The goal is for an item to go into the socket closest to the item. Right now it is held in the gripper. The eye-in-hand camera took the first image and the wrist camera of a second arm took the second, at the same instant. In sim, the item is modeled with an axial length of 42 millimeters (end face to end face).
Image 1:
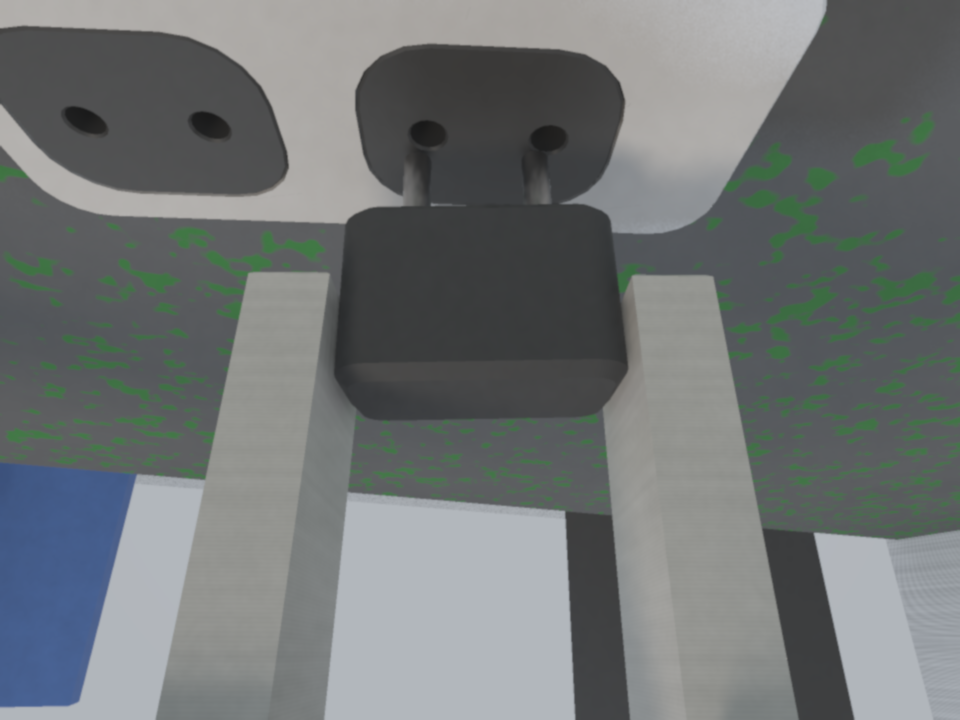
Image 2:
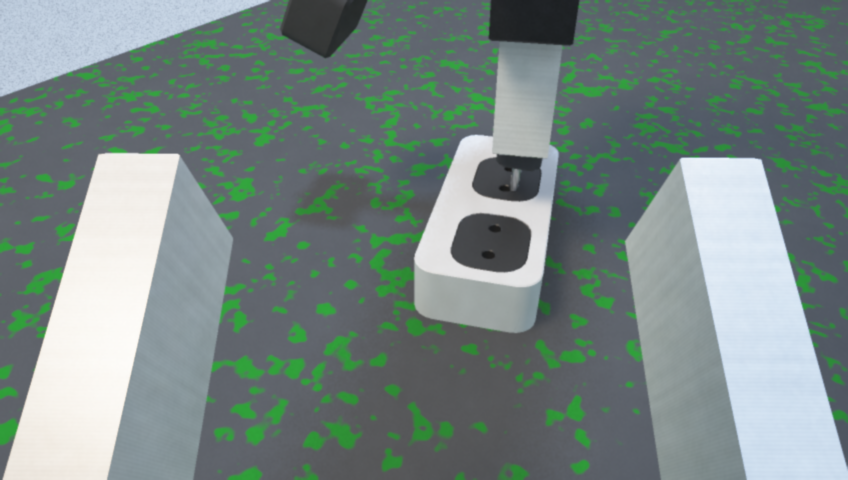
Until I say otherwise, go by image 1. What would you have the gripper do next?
Swing the item's rear end 3.2 deg toward the viewer, pivoting on its tip. Twist it 2.2 deg clockwise, as seen from its rear end. Move the item 1.9 mm to the right and 3.8 mm toward the viewer. Then slide it straight in.
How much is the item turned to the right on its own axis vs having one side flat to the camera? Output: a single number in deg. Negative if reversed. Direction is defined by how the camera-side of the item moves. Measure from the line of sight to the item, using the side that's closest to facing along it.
0.7
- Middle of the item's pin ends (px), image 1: (476, 158)
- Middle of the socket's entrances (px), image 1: (488, 138)
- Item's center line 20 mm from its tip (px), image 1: (478, 264)
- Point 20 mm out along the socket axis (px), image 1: (487, 242)
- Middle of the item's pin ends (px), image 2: (514, 179)
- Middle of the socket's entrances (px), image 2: (507, 178)
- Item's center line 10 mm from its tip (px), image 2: (518, 162)
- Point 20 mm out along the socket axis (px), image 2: (511, 142)
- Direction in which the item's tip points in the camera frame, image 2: [-0.07, 0.80, 0.59]
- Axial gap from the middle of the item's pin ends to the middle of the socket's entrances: 0.5 mm
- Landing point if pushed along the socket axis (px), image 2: (514, 180)
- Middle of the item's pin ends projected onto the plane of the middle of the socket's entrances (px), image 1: (476, 155)
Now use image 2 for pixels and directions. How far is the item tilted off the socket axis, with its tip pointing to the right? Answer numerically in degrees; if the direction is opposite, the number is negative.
-3.2
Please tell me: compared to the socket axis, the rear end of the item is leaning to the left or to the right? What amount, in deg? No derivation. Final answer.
3.2 deg right
